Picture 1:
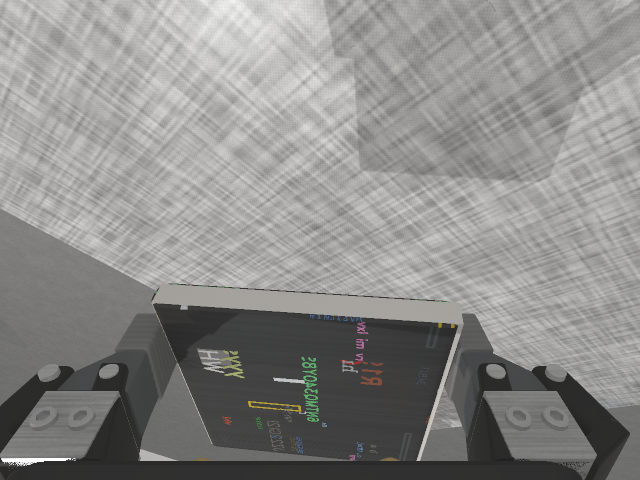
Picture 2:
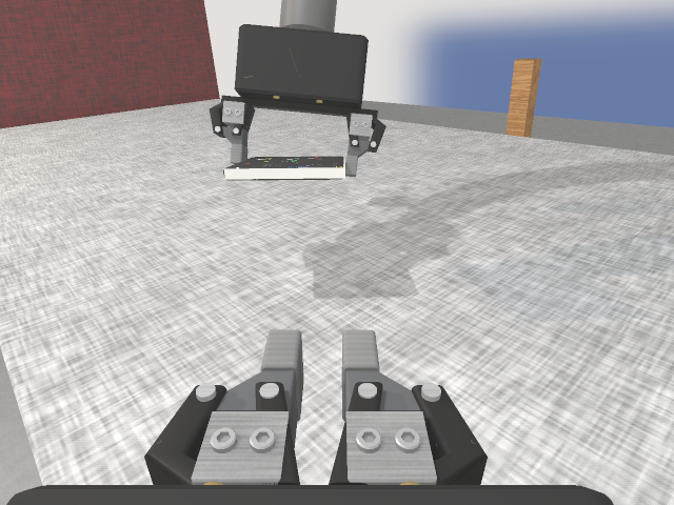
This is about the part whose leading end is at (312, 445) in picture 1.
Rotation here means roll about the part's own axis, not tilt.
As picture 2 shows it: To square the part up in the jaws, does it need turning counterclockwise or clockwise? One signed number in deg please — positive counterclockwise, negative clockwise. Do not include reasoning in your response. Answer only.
-6
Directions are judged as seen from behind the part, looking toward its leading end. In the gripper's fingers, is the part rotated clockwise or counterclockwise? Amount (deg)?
6° clockwise
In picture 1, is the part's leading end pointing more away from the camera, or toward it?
away
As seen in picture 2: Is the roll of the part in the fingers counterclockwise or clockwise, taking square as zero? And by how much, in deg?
6° counterclockwise
